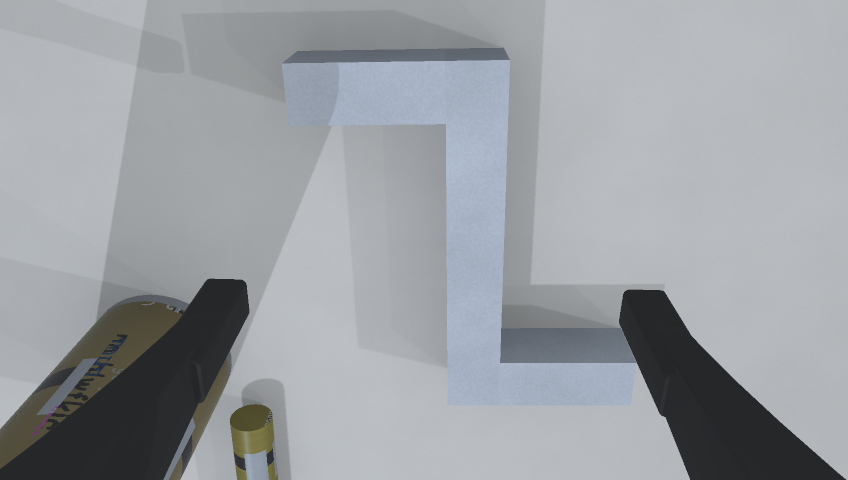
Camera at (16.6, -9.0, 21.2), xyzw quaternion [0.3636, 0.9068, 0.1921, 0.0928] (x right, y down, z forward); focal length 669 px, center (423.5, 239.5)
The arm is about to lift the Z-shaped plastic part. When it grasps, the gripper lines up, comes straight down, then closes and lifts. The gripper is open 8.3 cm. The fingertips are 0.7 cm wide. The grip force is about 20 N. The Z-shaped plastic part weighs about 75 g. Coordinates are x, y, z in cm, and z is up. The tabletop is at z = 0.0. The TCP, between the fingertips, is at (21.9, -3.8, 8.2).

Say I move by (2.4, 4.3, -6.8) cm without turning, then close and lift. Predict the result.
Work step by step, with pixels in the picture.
Open fingertips: (353, 320) and (594, 326)
Their height above the table: 1.4 cm
Way in: clear.
The fingers overlap it by 0.8 cm from their tips.
Width at the pads: 1.7 cm
Once gripped, the pads press on it head-on.
Weight: about 75 g
Center of mass: (473, 238), 3.1 cm horizontally from the middle of where it's gripped
The pads can hold that.
Answer: It's held firmly, and lifts cleanly.

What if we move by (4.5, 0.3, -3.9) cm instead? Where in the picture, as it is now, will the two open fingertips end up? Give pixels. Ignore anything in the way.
(196, 328) and (473, 336)

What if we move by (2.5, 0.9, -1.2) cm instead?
(226, 354) and (551, 363)
